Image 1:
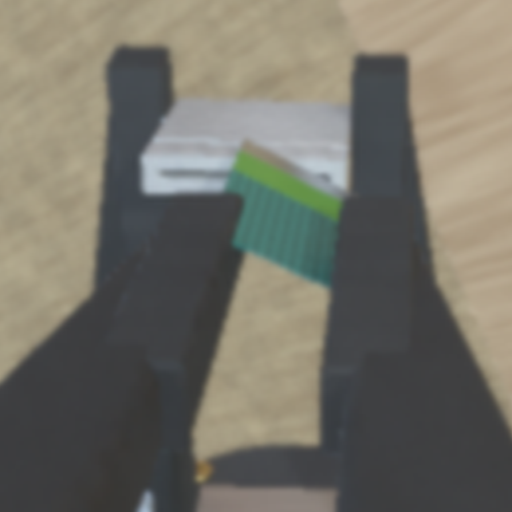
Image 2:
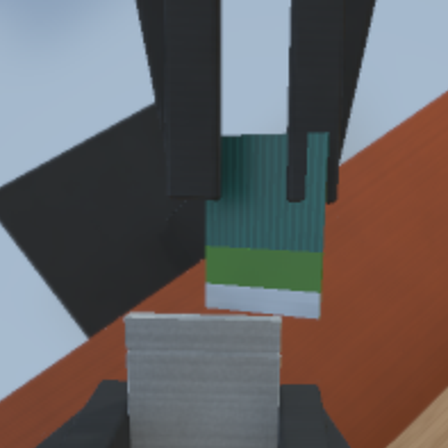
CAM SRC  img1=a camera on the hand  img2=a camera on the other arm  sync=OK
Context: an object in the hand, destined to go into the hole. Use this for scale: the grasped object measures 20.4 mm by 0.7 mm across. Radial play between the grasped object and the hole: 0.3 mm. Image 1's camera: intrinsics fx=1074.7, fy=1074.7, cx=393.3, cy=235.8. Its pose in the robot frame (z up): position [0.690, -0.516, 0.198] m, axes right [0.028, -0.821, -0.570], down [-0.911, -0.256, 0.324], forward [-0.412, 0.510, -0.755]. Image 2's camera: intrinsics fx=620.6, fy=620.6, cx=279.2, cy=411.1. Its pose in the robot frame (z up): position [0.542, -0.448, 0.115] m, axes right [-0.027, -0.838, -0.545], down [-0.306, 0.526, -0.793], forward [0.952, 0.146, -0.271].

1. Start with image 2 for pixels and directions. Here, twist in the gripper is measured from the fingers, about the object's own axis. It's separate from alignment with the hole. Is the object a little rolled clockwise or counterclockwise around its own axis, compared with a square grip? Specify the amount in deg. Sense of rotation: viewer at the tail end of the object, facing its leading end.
clockwise, 27 degrees

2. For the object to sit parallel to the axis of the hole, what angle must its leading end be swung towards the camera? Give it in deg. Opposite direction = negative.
0

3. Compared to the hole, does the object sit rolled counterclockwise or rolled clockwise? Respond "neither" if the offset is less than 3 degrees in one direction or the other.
clockwise
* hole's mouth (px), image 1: (244, 177)
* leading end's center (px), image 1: (318, 178)
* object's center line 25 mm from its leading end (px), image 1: (301, 268)
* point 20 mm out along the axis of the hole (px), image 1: (220, 245)
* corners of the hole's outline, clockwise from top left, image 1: (158, 169), (329, 175), (329, 184), (159, 178)
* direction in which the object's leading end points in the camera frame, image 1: [0.00, -0.41, 0.91]
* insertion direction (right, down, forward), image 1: [0.00, -0.41, 0.91]
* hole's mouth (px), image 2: (204, 316)
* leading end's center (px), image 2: (261, 312)
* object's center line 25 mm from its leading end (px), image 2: (264, 145)
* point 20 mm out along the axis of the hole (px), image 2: (203, 185)
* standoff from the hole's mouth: 0.8 mm
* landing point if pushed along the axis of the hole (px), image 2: (261, 317)
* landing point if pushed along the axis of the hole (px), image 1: (318, 175)
